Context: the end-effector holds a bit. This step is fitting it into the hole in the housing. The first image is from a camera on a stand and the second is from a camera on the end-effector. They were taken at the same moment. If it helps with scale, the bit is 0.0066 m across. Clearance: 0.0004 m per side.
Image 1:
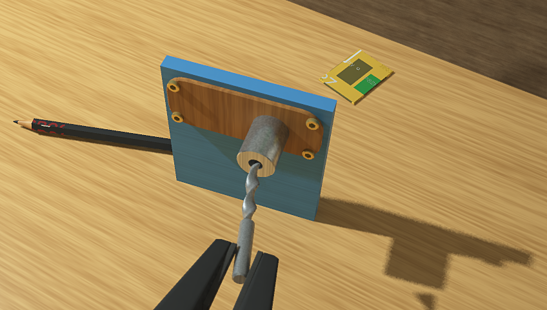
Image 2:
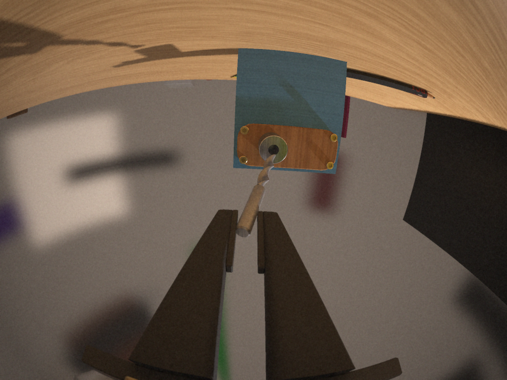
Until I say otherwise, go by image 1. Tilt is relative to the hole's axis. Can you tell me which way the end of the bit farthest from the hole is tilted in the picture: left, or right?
Right

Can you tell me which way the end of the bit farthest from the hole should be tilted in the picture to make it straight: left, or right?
Left

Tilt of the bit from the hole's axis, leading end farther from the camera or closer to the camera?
Farther

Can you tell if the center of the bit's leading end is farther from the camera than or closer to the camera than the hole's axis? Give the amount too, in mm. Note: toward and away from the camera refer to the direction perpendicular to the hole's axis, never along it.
4.5 mm closer

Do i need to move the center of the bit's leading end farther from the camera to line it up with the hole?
Yes
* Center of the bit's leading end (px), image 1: (254, 166)
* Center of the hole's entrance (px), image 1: (255, 164)
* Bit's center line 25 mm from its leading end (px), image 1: (250, 202)
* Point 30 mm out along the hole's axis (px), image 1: (234, 213)
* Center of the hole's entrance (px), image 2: (273, 149)
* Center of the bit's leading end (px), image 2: (272, 157)
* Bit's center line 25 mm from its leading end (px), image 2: (264, 176)
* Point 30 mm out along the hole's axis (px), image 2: (278, 159)
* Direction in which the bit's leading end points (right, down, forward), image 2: [0.24, -0.56, 0.79]
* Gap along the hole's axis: 4.5 mm
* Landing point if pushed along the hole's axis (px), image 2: (271, 155)
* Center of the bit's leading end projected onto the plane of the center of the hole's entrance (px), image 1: (257, 159)

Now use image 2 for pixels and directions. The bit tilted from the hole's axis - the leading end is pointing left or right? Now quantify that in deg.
14° right

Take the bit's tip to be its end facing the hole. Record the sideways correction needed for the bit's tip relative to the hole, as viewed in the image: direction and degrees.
Left, 14°

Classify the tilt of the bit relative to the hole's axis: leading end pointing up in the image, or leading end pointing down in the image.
Up

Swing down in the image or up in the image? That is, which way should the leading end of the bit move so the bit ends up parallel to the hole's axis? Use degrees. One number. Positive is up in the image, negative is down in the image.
-14

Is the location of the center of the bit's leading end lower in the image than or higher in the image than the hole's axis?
Lower

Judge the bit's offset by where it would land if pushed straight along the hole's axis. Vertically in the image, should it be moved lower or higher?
Higher
